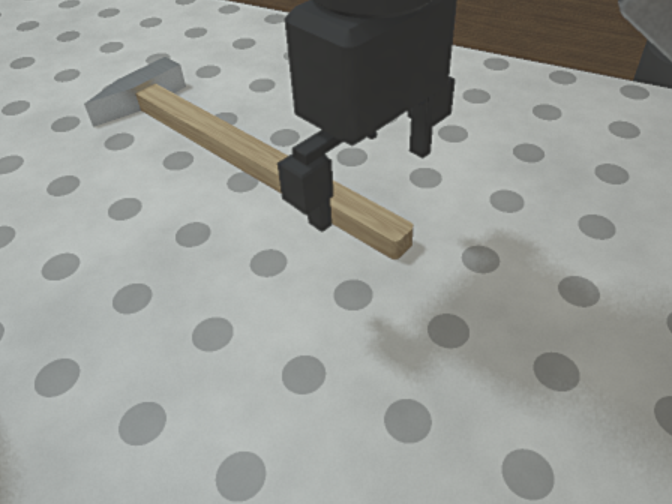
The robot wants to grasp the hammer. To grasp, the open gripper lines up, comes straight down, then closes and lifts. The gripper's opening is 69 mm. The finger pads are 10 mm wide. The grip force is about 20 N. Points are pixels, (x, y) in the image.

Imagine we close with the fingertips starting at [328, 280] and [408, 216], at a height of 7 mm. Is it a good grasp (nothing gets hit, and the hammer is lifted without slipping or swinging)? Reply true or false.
false
